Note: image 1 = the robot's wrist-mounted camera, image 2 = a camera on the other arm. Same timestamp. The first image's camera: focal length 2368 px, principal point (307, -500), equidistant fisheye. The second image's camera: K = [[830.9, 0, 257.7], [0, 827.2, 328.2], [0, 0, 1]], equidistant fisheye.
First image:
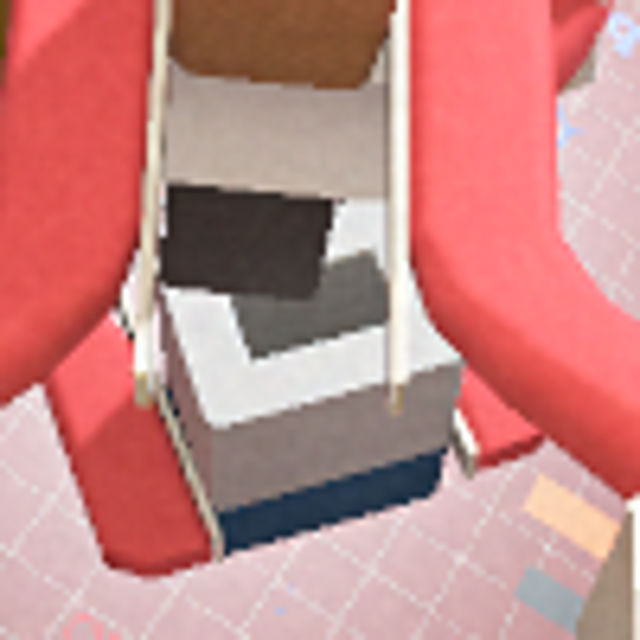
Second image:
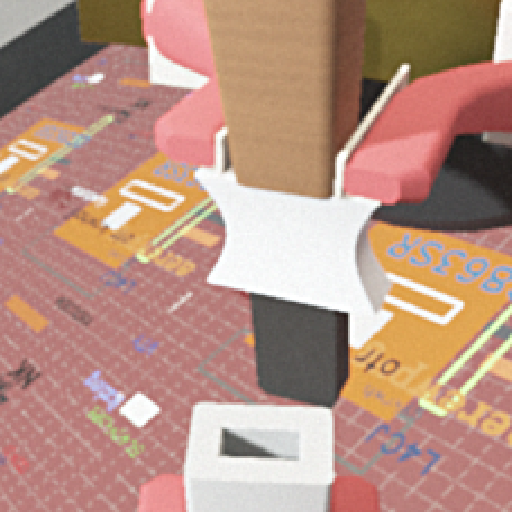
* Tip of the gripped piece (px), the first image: (238, 266)
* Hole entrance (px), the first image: (311, 305)
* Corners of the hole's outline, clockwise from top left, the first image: (226, 291), (371, 251), (397, 319), (249, 360)
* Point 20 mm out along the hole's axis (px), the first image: (321, 169)
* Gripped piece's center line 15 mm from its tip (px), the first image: (255, 150)
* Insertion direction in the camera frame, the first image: [-0.03, 0.69, 0.72]
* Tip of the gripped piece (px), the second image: (304, 390)
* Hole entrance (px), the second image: (260, 442)
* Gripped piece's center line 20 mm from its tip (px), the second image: (298, 250)
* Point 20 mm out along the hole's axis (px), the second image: (262, 318)
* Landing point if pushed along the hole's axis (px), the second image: (300, 443)
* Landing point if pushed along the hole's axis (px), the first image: (237, 325)

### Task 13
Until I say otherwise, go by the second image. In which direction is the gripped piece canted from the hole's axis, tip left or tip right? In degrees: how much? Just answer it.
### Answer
4° right

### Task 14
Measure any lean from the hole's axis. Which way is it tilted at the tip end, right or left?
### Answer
right

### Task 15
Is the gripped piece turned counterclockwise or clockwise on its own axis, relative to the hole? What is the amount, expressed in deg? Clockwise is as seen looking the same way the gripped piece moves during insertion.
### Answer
21° clockwise

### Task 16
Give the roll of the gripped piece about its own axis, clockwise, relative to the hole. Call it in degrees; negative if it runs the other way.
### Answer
21

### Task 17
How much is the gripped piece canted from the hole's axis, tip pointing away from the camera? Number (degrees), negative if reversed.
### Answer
0
